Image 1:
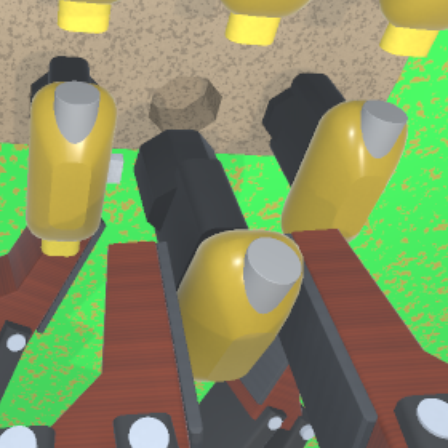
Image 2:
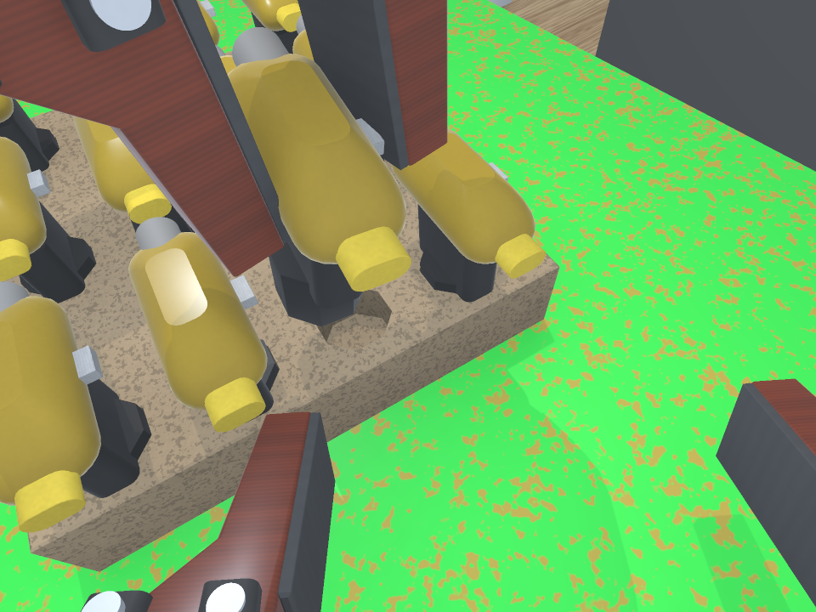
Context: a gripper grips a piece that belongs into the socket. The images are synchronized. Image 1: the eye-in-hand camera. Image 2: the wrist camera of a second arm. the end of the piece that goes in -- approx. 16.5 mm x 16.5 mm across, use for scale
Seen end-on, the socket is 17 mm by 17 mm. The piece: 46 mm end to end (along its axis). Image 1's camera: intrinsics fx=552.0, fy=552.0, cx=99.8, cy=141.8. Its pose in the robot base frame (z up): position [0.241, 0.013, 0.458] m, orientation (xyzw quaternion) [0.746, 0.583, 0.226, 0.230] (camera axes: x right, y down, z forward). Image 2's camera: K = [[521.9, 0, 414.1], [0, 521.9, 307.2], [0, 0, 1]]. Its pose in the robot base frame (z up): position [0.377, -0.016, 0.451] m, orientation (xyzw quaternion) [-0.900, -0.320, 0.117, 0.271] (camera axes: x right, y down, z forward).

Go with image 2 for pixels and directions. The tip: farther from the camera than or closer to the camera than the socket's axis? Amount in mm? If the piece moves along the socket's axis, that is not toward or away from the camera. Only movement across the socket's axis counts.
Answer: 3.2 mm closer
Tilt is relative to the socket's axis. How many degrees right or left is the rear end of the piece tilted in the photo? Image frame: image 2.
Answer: 7° right.
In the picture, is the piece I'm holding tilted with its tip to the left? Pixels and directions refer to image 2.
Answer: Yes
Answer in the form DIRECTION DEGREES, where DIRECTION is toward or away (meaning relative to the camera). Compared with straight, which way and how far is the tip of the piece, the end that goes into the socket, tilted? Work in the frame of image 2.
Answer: away 5
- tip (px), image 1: (171, 155)
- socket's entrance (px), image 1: (185, 107)
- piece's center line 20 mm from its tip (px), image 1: (196, 229)
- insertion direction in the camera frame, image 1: [-0.07, -0.61, 0.79]
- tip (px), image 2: (321, 290)
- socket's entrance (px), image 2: (353, 316)
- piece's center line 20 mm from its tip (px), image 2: (315, 227)
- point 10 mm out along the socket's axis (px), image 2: (347, 292)
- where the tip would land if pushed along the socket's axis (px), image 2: (334, 334)
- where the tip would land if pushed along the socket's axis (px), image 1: (160, 112)
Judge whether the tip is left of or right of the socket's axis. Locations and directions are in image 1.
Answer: left
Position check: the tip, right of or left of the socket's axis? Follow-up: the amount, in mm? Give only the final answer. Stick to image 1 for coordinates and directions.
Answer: 6.1 mm left
